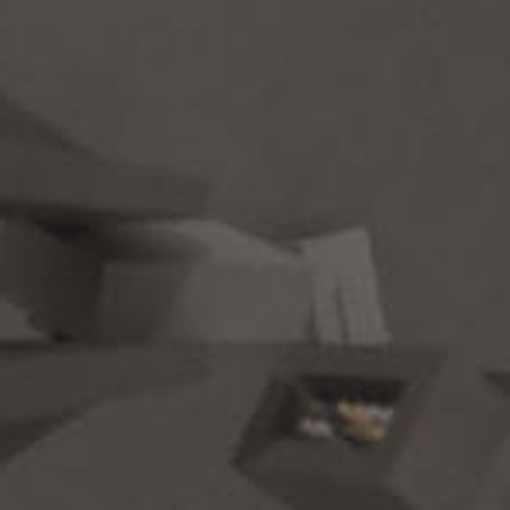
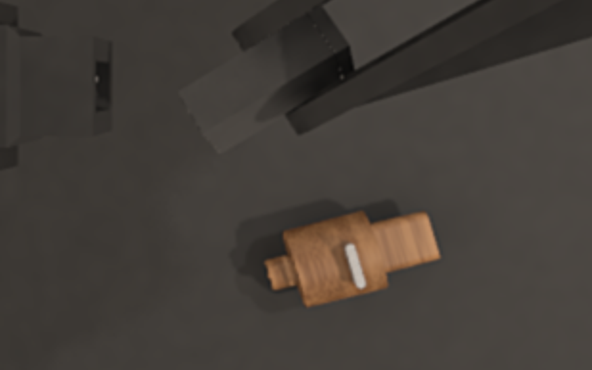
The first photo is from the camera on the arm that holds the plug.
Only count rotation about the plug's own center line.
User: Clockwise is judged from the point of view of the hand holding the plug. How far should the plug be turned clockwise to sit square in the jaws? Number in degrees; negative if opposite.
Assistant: -15.5

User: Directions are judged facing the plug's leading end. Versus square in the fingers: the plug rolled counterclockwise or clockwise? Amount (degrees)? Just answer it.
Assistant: Counterclockwise, 15.5°

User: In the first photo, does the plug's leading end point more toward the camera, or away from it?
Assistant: Away
